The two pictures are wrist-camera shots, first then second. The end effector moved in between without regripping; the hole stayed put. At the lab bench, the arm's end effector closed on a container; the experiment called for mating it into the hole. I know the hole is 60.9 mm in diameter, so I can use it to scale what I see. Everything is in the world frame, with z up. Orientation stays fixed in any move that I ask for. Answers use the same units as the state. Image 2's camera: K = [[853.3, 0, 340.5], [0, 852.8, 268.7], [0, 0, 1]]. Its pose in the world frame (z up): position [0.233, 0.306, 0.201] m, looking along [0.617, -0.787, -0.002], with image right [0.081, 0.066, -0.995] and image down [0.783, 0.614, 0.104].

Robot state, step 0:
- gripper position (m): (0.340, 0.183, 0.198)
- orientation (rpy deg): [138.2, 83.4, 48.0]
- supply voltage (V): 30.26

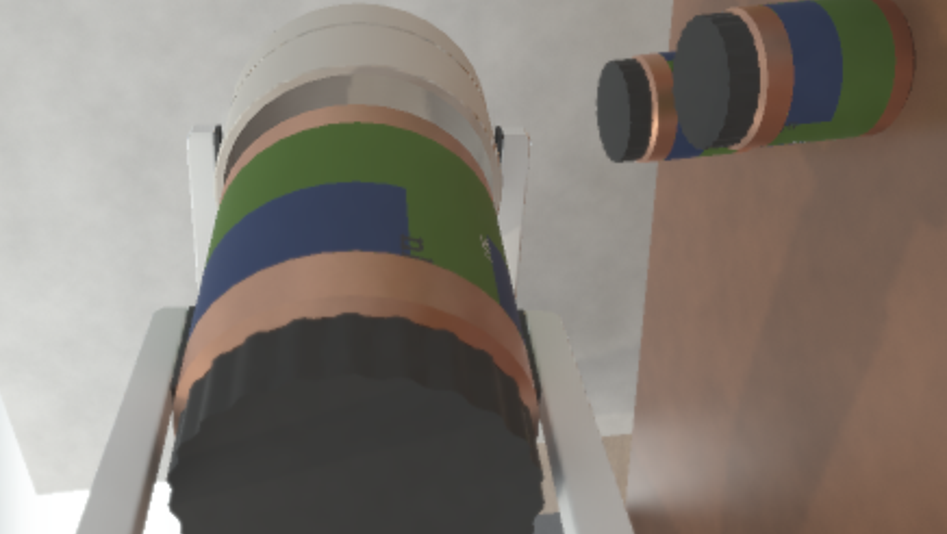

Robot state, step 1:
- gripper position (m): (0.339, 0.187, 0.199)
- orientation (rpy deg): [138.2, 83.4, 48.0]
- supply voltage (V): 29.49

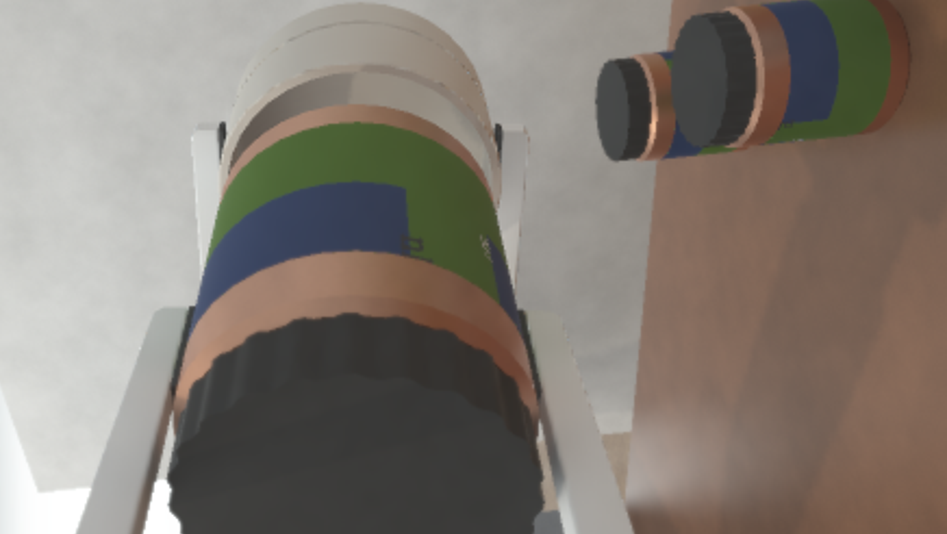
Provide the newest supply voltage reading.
29.49 V

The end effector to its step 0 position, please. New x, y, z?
(0.340, 0.183, 0.198)
